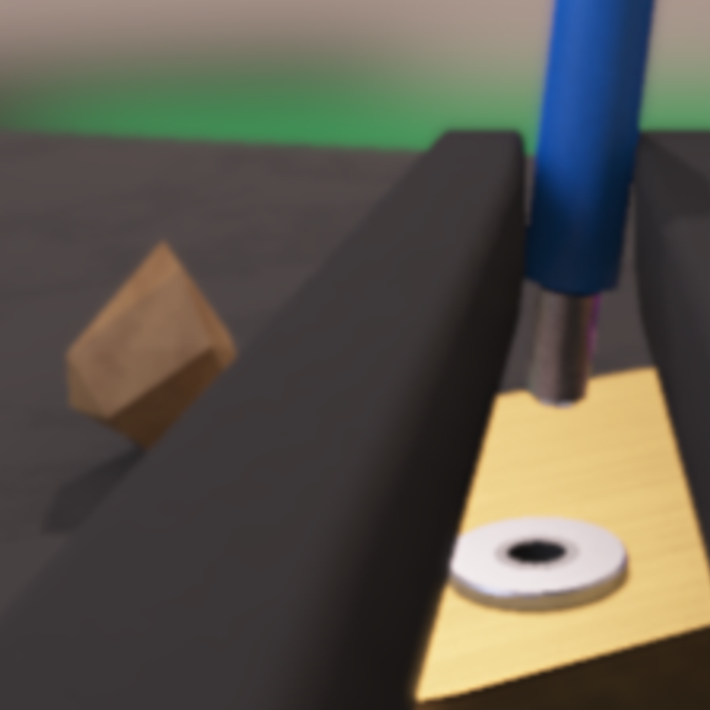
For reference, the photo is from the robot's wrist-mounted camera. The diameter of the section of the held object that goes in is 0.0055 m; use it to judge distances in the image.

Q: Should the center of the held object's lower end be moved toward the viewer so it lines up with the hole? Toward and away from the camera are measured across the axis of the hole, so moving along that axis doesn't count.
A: No
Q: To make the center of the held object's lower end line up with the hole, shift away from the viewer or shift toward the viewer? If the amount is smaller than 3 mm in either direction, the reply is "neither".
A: Away
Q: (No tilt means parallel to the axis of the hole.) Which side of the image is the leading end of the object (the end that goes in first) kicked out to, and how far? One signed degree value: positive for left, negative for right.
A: 8.0°
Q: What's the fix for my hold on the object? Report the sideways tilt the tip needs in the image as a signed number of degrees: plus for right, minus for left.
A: 8.0°
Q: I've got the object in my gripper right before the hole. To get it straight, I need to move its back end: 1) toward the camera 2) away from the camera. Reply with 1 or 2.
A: 1
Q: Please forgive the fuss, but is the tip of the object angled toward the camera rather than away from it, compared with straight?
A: Yes
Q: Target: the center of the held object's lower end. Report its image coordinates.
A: [555, 401]
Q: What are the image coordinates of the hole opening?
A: [536, 552]
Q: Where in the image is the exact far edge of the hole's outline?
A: [536, 539]
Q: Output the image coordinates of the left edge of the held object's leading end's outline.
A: [533, 399]
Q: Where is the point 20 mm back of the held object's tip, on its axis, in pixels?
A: [583, 177]
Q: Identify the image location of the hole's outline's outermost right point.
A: [567, 551]
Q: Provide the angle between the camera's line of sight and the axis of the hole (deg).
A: 66.1
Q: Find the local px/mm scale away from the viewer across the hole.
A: 4.5
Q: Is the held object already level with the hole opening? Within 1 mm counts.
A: No
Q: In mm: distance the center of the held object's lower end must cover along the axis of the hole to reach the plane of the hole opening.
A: 16.4 mm
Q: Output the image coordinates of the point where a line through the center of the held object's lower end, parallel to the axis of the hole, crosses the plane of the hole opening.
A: [559, 575]
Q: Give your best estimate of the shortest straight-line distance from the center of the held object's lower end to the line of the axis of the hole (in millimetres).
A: 5.6
